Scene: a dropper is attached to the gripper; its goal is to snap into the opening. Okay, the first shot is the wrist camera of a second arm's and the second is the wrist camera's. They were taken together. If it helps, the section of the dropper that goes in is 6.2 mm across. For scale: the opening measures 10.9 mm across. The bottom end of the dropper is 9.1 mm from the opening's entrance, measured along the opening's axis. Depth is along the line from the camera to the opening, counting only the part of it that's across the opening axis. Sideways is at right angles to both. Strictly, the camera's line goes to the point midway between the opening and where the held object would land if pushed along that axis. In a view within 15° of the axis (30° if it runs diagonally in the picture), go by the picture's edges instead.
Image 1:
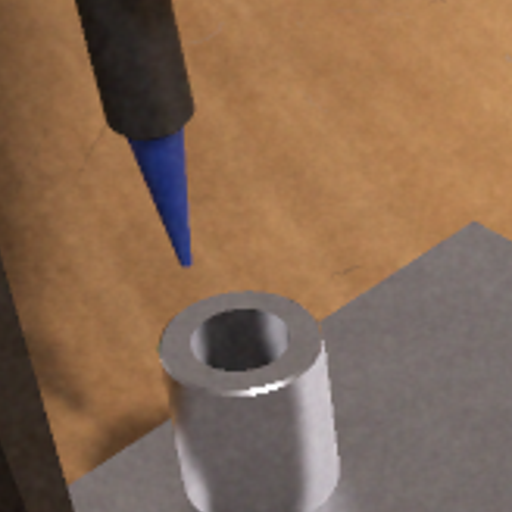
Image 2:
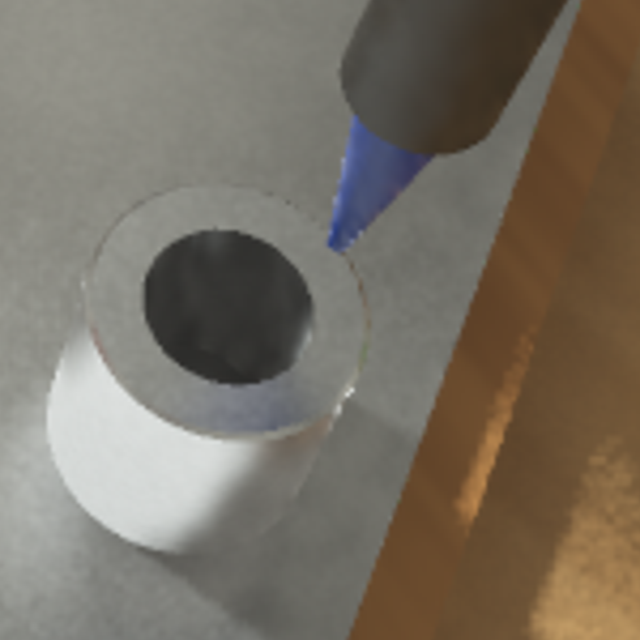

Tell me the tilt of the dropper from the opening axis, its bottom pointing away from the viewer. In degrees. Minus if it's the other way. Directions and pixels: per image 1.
0
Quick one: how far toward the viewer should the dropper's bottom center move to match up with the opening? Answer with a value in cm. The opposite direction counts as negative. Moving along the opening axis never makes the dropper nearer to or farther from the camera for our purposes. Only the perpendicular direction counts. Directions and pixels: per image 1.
0.24
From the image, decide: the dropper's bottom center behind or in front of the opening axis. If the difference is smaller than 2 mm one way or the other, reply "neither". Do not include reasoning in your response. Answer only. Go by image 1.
behind
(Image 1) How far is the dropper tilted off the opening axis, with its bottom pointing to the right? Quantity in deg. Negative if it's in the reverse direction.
3
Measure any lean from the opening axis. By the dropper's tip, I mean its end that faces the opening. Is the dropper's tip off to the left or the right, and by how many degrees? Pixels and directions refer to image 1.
The right, 3°
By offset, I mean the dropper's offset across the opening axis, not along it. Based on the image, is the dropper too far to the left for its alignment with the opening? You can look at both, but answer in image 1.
Yes
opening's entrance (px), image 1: x=240, y=339
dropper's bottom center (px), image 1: x=186, y=263
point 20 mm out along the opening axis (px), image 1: x=216, y=186
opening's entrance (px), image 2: x=228, y=306
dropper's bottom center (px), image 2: x=337, y=243
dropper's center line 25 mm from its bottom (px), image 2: x=451, y=26
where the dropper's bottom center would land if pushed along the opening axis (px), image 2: x=307, y=308
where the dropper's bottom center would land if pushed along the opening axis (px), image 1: x=197, y=331
